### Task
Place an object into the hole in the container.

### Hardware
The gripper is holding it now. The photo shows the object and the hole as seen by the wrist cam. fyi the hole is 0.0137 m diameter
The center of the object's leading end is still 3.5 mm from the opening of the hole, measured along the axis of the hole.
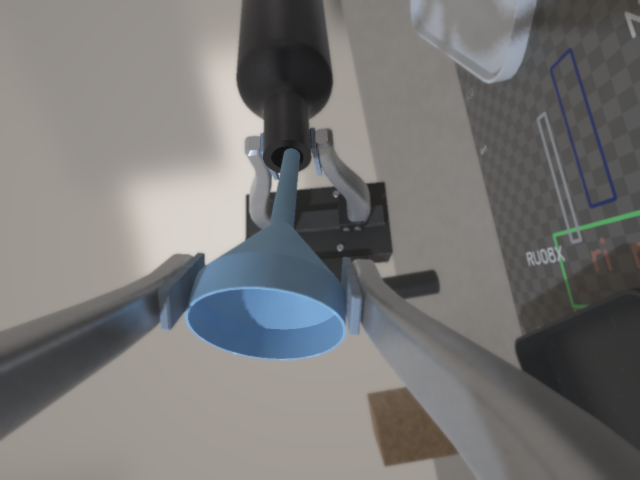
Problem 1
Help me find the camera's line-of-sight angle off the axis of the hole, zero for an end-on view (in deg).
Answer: 47.3°
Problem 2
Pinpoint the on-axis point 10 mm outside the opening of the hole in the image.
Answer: [288, 176]
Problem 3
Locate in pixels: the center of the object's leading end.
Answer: [291, 155]
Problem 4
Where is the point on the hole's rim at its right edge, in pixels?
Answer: [303, 157]
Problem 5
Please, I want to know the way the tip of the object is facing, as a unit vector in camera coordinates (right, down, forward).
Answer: [0.04, -0.77, 0.63]
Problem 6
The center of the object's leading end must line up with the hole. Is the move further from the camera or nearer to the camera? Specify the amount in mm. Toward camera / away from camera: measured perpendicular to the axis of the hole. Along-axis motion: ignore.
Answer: Further, 5.4 mm
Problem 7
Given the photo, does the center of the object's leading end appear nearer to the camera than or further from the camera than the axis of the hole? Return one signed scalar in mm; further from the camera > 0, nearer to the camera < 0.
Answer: -5.4
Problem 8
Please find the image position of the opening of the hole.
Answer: [287, 157]
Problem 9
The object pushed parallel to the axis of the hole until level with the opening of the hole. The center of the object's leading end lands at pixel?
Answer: [291, 148]
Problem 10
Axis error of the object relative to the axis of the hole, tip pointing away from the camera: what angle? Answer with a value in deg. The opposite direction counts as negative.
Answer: +9.4
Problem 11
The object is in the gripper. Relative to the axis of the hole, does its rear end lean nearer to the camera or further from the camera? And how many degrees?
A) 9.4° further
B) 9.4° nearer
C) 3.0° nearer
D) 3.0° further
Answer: B
